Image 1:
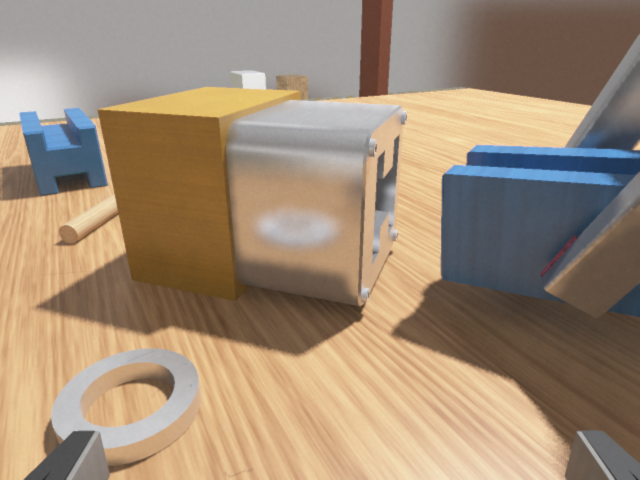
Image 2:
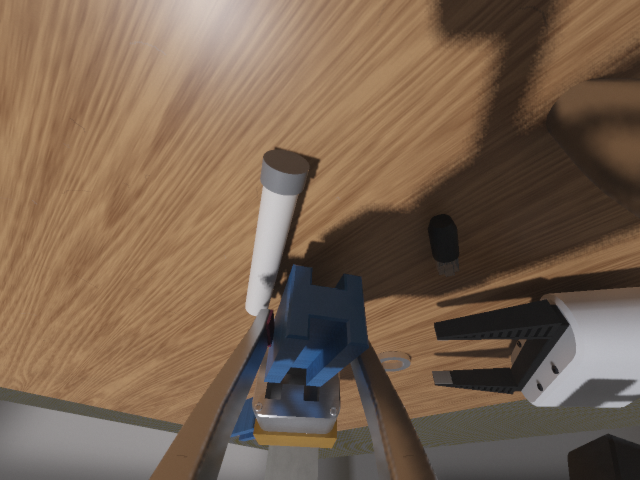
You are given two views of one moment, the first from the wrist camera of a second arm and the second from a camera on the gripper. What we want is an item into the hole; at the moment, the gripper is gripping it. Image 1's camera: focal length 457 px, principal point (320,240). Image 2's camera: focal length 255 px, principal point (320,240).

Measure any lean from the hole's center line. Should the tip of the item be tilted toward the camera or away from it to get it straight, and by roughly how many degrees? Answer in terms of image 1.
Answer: Toward the camera, 13°
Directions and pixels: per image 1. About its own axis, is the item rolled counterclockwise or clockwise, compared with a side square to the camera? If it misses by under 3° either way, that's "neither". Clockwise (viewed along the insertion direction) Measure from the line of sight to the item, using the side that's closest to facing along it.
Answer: counterclockwise
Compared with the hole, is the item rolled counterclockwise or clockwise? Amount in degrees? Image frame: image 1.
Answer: 2° counterclockwise
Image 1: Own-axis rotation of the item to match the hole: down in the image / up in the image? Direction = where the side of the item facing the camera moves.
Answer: up
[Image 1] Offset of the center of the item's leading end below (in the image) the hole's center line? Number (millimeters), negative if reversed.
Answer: 1.8
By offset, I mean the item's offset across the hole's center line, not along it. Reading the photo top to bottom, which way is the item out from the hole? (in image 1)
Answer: Toward the bottom
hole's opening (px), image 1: (386,196)
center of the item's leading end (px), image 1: (457,209)
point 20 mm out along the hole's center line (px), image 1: (438,202)
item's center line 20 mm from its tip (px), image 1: (513,215)
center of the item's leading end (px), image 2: (294,354)
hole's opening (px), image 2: (294,371)
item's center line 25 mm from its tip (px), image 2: (302,343)
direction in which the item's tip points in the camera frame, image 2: [-0.27, 0.64, 0.72]
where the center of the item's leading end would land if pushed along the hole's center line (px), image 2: (295,368)
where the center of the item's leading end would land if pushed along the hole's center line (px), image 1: (386,201)
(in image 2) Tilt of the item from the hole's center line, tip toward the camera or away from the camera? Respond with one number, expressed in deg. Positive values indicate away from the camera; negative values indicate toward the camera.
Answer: 7
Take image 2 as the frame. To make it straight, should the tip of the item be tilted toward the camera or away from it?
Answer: The tip should be tilted 7° toward the camera.
